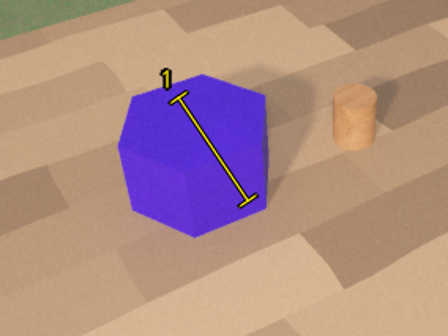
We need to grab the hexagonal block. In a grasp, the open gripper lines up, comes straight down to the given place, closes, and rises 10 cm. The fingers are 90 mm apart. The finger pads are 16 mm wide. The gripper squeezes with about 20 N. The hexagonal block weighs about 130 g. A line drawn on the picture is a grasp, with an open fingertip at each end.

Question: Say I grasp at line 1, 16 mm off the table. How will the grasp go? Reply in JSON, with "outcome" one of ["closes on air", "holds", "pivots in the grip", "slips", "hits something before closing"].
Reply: {"outcome": "holds"}
